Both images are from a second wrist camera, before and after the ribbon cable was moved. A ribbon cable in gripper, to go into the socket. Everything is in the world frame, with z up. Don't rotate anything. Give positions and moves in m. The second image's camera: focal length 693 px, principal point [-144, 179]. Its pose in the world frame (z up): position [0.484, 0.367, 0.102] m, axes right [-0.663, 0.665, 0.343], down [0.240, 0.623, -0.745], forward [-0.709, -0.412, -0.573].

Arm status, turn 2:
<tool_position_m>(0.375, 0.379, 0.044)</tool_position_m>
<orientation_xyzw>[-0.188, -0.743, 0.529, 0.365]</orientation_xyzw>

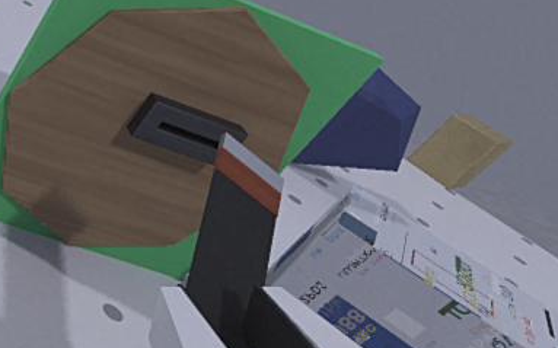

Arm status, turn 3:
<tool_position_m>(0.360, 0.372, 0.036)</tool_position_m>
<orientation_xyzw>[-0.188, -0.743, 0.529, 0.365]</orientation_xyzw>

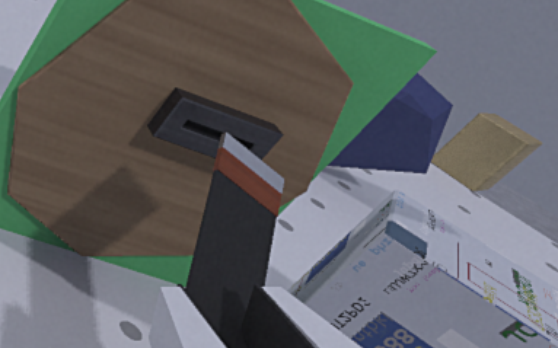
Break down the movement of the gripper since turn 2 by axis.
(-0.015, -0.007, -0.008)
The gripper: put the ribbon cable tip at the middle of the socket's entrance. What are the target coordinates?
(0.350, 0.363, 0.032)
